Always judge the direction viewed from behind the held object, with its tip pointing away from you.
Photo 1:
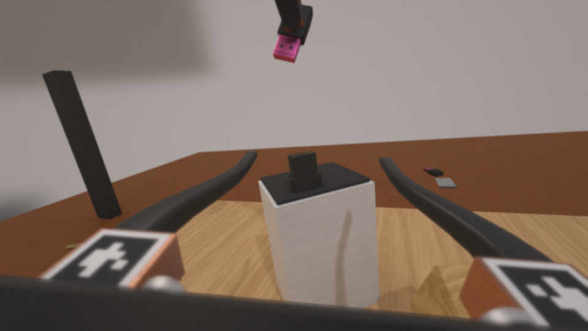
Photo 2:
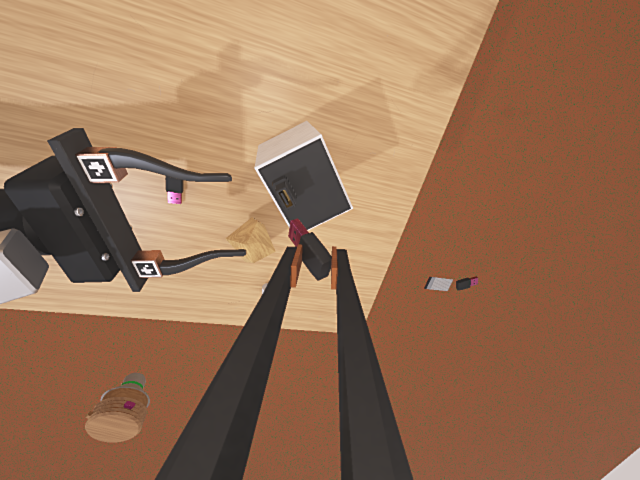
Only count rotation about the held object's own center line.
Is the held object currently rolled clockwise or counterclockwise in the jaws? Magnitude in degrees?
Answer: 12 degrees clockwise

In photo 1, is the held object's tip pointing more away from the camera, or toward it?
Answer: Toward

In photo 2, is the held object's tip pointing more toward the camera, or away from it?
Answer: Away
